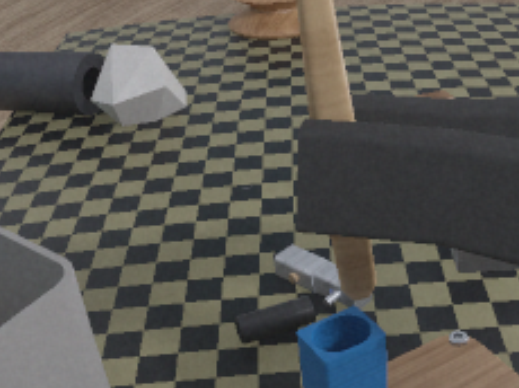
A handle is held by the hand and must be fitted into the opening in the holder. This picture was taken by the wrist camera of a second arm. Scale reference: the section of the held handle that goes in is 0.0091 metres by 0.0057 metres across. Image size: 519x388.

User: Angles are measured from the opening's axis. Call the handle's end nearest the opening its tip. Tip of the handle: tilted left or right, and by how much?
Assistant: Right by 5°
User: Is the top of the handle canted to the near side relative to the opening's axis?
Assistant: yes
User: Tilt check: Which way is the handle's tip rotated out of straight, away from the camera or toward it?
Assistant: The tip is rotated 12° away from the camera.
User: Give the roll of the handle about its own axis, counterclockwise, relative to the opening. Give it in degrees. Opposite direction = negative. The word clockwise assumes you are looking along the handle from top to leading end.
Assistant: -23
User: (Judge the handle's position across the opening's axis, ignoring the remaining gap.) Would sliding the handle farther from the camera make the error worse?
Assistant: Yes
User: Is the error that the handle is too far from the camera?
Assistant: Yes
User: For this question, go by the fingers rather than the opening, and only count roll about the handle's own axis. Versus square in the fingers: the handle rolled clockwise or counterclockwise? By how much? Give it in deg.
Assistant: 14° counterclockwise
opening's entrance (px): (341, 333)
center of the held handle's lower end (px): (360, 294)
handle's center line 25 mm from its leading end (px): (348, 224)
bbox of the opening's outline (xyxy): [311, 315, 371, 352]
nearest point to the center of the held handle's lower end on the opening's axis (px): (340, 317)
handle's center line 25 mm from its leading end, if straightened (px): (357, 210)
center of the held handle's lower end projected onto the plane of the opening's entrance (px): (360, 310)
